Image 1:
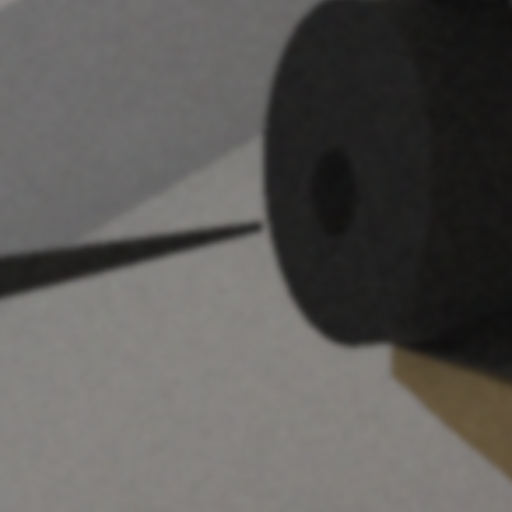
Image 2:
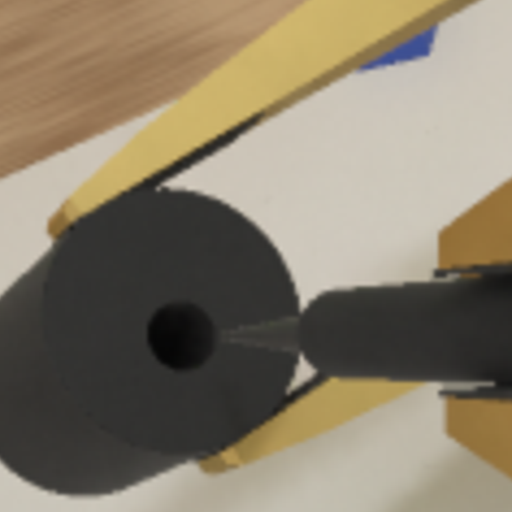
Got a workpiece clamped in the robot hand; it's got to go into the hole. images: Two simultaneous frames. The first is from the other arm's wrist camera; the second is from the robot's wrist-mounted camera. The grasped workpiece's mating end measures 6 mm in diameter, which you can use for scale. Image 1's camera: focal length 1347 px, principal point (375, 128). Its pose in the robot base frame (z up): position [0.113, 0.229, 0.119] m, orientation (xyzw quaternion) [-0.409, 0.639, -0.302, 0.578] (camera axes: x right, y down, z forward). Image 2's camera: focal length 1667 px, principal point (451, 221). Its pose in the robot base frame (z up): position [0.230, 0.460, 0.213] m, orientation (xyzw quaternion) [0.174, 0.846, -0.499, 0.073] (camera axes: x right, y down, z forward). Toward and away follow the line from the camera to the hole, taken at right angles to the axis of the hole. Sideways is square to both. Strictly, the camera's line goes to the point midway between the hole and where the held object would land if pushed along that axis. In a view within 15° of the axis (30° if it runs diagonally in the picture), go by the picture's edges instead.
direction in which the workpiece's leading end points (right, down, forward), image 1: [0.92, -0.16, 0.36]
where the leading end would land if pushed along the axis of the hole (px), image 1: (339, 222)
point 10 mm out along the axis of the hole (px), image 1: (251, 196)
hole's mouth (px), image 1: (333, 193)
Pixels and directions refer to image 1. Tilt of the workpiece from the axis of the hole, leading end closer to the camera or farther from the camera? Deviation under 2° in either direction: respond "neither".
closer
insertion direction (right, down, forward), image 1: [0.87, -0.01, 0.50]
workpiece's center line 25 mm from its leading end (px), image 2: (286, 334)
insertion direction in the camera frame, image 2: [-0.47, 0.27, 0.84]
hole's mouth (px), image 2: (181, 335)
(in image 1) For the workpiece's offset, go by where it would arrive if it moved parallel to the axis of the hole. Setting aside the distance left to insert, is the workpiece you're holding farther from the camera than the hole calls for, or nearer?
Nearer
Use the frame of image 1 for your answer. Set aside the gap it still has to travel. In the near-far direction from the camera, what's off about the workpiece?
It's too near the camera.
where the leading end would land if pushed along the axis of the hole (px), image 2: (201, 350)
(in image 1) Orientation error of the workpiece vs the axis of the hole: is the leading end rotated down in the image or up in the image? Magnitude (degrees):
8° up
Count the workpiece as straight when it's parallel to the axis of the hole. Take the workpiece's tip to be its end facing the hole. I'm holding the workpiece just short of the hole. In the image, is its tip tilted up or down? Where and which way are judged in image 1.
Up
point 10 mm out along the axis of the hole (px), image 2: (206, 320)
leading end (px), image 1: (261, 226)
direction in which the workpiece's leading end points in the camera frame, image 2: [-0.44, 0.07, 0.90]
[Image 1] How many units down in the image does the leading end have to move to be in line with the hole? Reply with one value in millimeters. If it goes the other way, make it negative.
-3.3
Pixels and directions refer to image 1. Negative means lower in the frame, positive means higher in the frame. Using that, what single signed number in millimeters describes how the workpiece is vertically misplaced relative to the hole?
-3.3 mm
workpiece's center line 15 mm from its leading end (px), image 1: (124, 253)
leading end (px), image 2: (224, 336)
